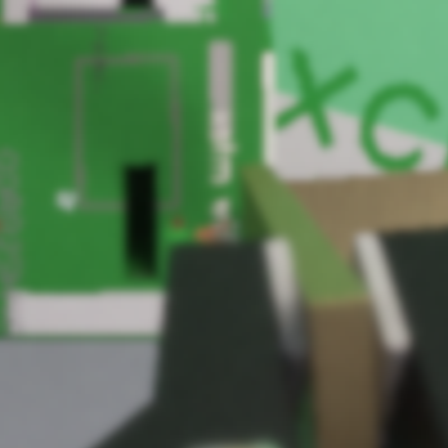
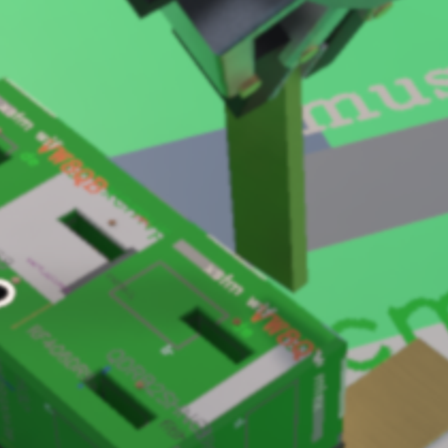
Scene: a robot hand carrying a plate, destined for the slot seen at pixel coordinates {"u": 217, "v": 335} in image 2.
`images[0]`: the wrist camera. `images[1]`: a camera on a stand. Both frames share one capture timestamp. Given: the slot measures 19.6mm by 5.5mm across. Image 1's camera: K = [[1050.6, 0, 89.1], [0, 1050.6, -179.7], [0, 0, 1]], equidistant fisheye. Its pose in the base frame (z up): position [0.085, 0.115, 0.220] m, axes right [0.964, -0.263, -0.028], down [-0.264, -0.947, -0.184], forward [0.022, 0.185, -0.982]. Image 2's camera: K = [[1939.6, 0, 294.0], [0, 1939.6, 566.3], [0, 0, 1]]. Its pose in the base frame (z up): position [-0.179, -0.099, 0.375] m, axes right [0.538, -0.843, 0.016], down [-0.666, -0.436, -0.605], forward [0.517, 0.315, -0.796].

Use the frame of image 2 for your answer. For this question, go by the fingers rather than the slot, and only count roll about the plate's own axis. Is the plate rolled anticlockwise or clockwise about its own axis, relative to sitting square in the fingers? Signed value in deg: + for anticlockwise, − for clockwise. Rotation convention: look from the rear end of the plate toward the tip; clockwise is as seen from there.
4
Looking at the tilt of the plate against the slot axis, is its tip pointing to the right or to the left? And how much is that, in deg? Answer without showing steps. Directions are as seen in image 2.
Right, 3°
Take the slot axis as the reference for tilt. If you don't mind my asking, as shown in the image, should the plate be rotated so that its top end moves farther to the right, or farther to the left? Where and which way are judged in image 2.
Its top end should move 3° farther to the right.
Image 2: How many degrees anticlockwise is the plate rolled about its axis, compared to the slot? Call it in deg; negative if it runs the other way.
4
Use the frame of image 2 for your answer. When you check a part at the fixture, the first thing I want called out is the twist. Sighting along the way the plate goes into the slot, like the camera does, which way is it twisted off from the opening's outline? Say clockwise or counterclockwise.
counterclockwise
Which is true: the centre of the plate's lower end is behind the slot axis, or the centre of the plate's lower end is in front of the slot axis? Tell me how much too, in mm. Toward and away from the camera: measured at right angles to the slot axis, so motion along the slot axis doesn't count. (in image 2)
Behind, 13.0 mm
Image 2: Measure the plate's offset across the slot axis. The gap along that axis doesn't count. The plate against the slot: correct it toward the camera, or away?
toward the camera
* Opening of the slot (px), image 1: (140,224)
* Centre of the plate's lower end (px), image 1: (258,223)
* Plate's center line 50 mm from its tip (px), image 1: (295,304)
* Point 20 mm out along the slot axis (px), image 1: (142,251)
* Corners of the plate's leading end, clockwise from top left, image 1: (238,165), (269,162), (277,279), (246,282)
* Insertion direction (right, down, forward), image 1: [0.03, 0.18, 0.98]
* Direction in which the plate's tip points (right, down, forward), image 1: [0.08, 0.20, 0.98]
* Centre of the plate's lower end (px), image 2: (271,269)
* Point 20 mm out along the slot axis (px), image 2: (215,272)
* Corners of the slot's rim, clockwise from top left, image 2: (180,318), (198,307), (254,352), (236,363)
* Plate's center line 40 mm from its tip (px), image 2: (264,137)
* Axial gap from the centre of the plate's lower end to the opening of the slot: 8.4 mm
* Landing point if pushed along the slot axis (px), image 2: (271,295)
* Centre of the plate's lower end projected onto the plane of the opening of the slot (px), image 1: (251,213)
